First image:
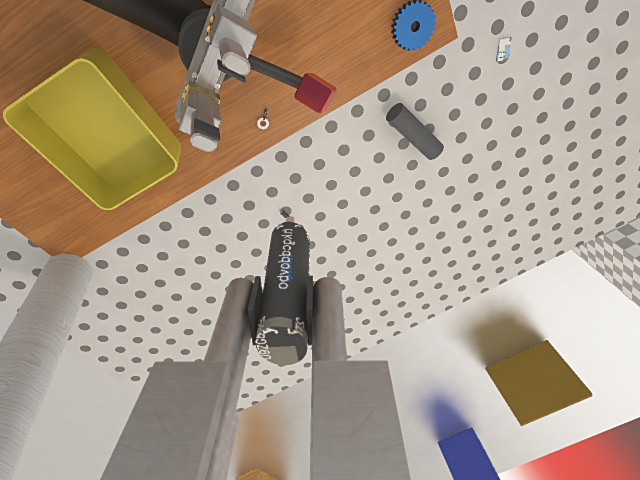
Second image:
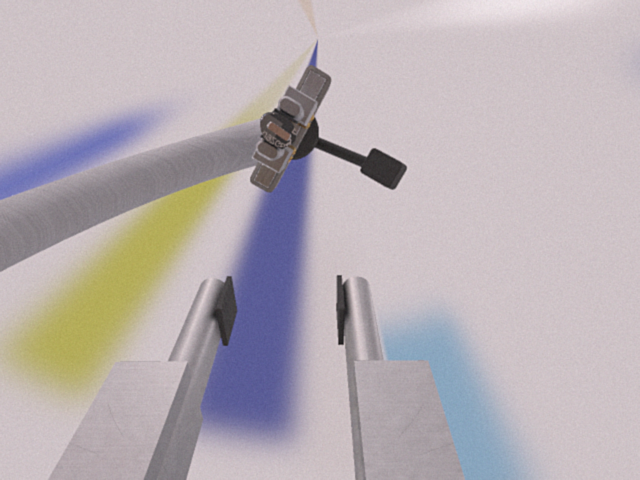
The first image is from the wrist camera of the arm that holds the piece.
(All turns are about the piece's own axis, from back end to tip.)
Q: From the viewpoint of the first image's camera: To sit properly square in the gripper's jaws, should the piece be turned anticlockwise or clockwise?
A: clockwise
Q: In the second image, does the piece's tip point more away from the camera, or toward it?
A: toward
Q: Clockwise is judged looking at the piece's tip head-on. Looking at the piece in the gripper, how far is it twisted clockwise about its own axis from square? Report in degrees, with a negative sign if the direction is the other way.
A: 4
